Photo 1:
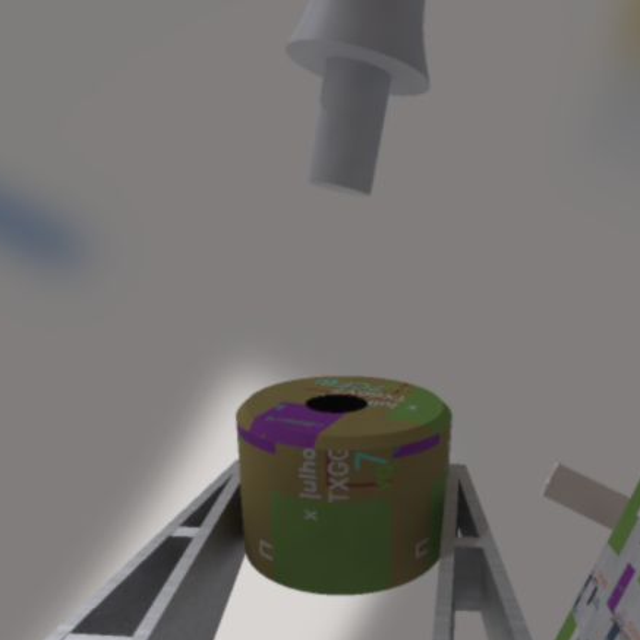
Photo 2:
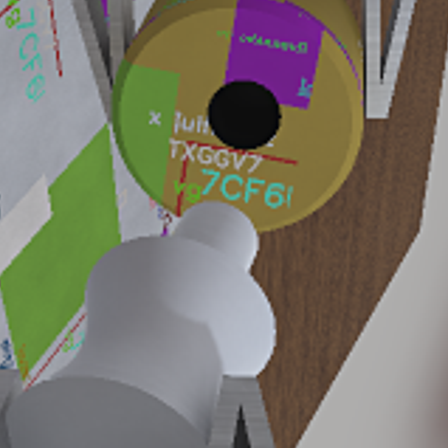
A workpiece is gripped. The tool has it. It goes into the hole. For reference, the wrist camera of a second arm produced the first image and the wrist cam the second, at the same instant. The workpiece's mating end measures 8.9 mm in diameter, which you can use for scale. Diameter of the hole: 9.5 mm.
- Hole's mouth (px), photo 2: x=244, y=115

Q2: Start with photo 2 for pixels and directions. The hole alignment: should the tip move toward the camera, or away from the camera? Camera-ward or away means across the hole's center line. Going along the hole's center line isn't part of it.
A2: Toward
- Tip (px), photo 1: x=338, y=189
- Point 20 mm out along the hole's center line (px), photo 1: x=335, y=268
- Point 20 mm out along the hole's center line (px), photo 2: x=228, y=179

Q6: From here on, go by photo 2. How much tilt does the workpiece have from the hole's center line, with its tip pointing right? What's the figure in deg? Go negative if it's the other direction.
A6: 7

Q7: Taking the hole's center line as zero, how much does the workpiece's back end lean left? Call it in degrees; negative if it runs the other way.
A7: 7
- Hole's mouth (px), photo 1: x=336, y=403
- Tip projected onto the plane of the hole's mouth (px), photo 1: x=339, y=399

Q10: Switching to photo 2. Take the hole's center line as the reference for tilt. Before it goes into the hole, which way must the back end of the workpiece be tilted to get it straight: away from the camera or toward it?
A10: The back end must be tilted 9° toward the camera.

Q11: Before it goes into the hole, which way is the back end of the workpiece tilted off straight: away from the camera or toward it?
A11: The back end is tilted 9° away from the camera.
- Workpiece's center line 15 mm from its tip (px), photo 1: x=358, y=70
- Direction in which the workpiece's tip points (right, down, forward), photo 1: [-0.20, 0.95, 0.25]
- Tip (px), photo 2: x=218, y=235
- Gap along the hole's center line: 30 mm
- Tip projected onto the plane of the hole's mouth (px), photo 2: x=244, y=129
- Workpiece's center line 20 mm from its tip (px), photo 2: x=163, y=350
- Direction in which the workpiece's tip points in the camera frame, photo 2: [0.23, -0.59, 0.77]
